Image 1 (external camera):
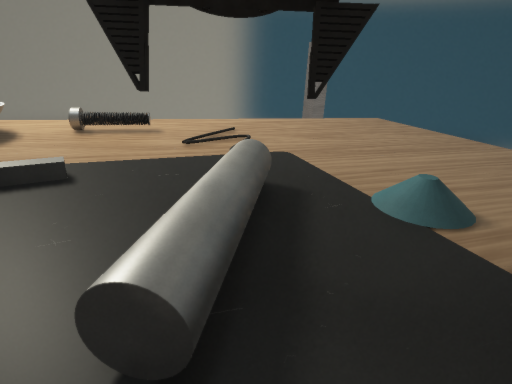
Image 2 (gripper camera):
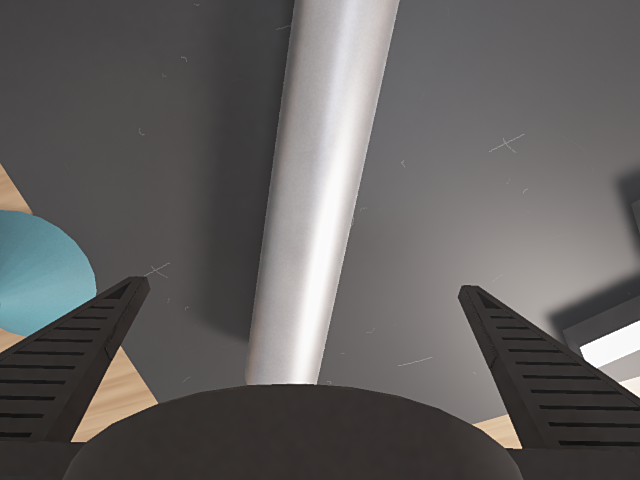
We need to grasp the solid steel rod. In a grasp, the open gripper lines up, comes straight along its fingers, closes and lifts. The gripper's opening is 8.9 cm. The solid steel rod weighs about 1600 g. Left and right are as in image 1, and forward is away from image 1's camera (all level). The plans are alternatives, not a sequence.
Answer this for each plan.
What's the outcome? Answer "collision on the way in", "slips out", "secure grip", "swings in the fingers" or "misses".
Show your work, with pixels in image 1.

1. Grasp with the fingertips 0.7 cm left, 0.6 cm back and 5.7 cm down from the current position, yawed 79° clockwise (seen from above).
Open fingertips: [211, 170] and [218, 228]
Their height above the table: 2.1 cm
Way in: a finger hits the solid steel rod at [220, 205].
Answer: collision on the way in

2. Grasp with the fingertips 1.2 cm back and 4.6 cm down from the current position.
Open fingertips: [146, 177] and [302, 184]
Their height above the table: 3.2 cm
Way in: clear.
The fingers overlap it by 0.5 cm from their tips.
They meet a corner or a slope.
That's too steep for friction to hold.
Answer: slips out
